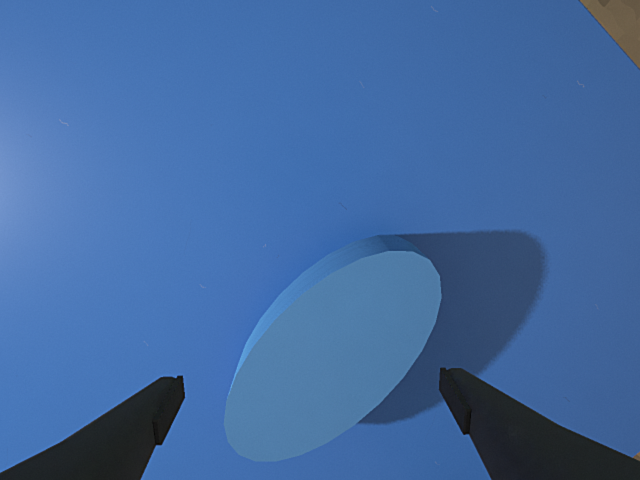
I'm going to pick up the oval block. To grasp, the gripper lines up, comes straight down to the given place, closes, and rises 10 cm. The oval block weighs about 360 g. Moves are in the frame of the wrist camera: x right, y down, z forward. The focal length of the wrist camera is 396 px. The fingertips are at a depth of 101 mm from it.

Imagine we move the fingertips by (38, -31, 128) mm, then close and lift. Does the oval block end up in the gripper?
No

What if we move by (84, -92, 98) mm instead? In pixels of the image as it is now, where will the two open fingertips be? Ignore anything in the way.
(419, 129) and (547, 127)

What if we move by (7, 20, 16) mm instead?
(227, 434) and (447, 427)
